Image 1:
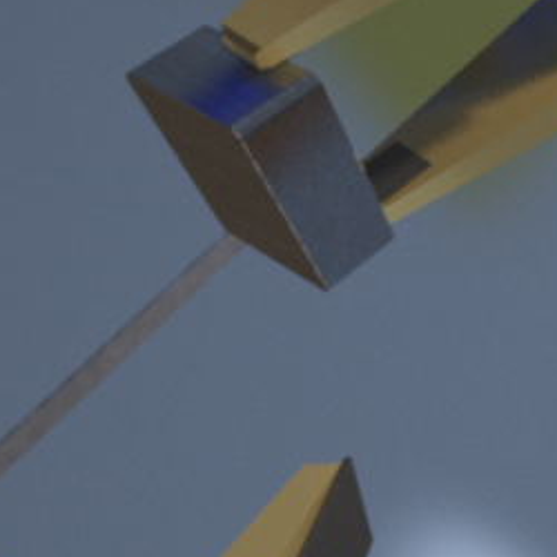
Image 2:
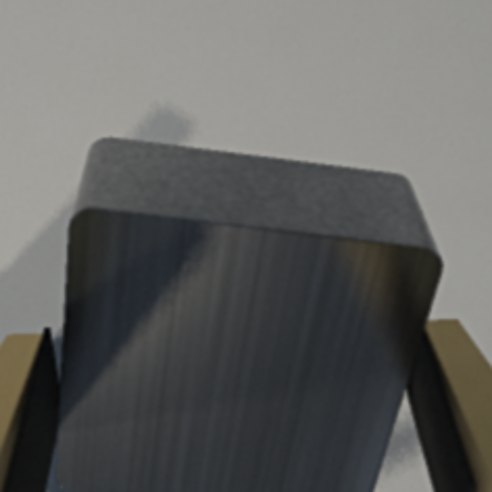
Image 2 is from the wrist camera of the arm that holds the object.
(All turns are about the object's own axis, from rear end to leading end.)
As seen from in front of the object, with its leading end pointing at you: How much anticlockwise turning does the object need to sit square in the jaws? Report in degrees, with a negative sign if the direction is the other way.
-10
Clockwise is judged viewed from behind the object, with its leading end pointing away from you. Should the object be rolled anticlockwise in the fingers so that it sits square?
yes
